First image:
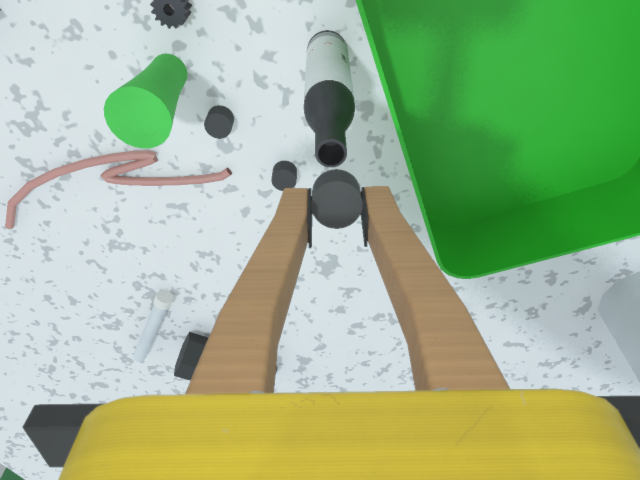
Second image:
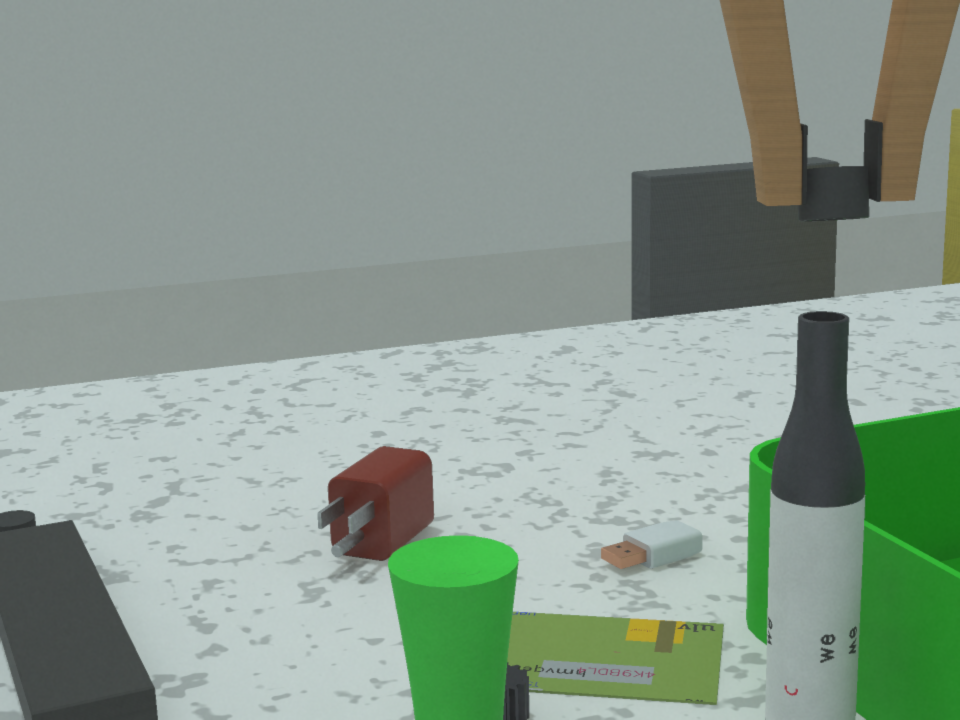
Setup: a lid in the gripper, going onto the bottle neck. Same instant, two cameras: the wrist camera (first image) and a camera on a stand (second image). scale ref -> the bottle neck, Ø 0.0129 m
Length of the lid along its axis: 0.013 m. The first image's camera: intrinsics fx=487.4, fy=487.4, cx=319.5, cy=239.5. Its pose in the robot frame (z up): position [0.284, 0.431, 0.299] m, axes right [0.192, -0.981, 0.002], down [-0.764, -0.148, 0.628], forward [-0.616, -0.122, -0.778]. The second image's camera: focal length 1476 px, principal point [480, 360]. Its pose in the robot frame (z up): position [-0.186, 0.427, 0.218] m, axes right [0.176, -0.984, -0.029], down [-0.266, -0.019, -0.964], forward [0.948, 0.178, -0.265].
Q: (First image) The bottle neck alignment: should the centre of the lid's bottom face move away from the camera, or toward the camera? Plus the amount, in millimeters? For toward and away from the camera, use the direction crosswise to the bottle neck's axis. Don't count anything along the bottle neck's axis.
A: 1.5 mm toward
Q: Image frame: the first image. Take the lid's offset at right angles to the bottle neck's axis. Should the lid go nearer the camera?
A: Yes
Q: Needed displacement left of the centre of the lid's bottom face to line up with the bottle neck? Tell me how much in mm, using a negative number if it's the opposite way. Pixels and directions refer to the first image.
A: 1.3
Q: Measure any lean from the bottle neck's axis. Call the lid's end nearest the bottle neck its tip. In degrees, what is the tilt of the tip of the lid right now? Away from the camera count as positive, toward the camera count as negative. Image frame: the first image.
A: +12.1°
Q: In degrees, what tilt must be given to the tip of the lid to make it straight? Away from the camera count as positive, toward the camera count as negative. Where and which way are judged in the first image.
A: -12.1°
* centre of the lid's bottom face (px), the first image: [336, 192]
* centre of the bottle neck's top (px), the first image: [331, 154]
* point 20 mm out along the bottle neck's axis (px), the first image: [332, 180]
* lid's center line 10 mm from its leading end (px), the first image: [336, 202]
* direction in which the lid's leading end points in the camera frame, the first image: [0.01, -0.45, 0.89]
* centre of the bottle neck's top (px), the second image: [823, 316]
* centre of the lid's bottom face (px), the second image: [833, 219]
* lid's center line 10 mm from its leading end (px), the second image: [832, 179]
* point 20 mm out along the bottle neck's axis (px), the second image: [826, 239]
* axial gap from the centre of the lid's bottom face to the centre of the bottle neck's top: 25.4 mm
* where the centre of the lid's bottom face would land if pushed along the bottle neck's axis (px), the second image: [830, 317]
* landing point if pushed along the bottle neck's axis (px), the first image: [334, 157]
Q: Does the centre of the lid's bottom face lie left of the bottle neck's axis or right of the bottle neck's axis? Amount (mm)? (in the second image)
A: 1.7 mm right
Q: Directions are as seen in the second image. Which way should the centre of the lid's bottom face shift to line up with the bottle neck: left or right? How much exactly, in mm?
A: 1.7 mm left
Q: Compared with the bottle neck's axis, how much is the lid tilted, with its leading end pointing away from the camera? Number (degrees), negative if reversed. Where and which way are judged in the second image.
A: -11.5
